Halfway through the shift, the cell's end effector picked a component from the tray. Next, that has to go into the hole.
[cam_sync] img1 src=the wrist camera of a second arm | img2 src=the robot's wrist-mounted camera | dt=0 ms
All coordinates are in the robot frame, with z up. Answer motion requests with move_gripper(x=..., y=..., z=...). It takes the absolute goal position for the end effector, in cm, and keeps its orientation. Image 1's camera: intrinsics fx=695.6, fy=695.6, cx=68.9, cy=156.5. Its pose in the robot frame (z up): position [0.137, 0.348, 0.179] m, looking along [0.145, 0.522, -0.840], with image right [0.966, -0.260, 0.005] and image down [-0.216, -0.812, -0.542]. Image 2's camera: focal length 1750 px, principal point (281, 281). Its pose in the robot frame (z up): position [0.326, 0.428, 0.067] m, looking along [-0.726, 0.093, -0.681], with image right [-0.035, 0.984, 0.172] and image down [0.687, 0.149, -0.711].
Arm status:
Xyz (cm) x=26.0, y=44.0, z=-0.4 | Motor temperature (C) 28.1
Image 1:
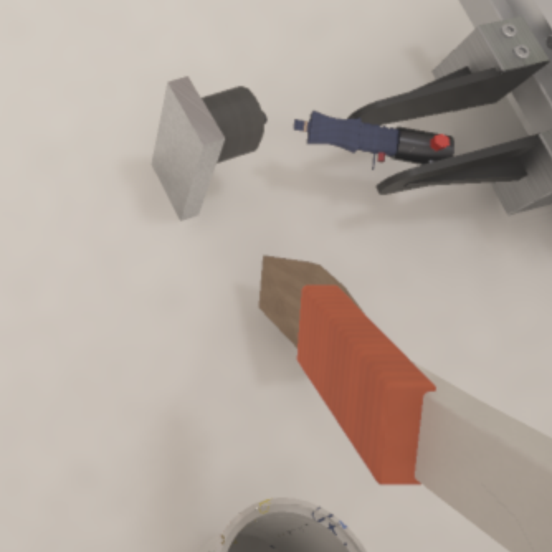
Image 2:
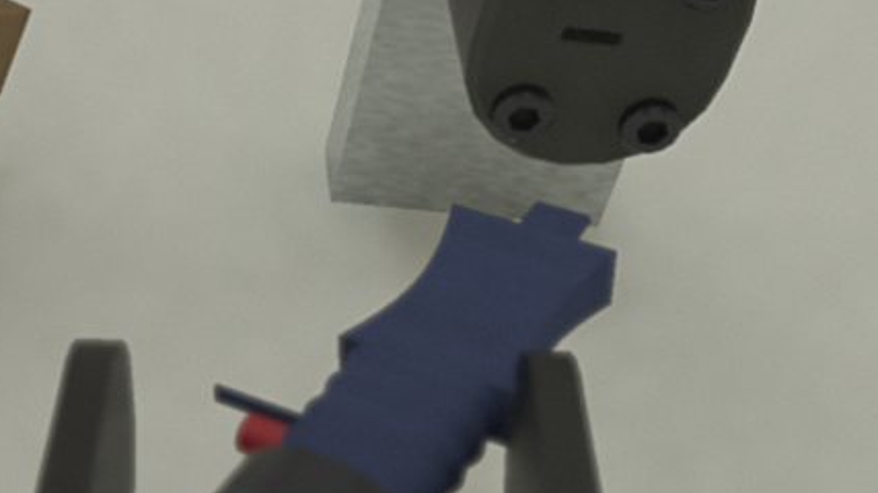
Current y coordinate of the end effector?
44.0 cm
